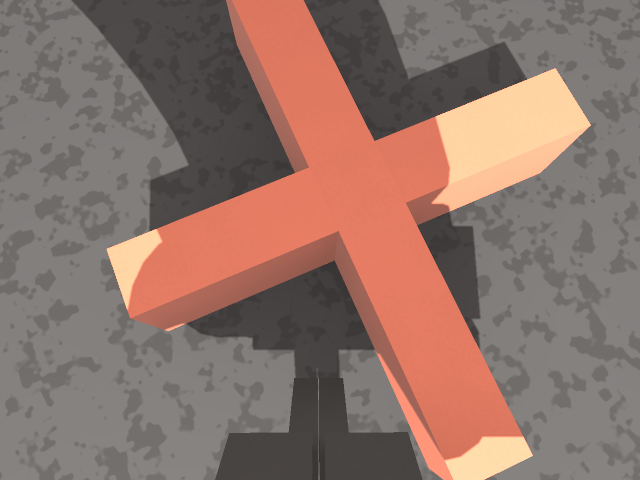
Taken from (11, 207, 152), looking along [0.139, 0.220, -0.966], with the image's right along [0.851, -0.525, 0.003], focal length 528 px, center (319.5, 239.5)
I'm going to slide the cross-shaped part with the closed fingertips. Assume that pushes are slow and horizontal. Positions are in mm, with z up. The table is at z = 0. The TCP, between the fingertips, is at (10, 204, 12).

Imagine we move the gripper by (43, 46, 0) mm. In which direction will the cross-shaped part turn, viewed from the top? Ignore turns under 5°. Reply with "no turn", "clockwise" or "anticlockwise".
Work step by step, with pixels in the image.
The push goes from (318, 396) to (362, 168).
In the image, it goes mostly up.
The center of mass is at (352, 205).
The push's line passes through the center of mass.
Pushing up, through the center of mass, slides it with almost no turn.
Answer: no turn

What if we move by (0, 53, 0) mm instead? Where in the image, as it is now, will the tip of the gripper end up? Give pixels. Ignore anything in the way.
(217, 225)

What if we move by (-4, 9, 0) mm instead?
(287, 374)

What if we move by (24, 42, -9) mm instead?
(311, 222)

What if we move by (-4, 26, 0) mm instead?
(253, 318)
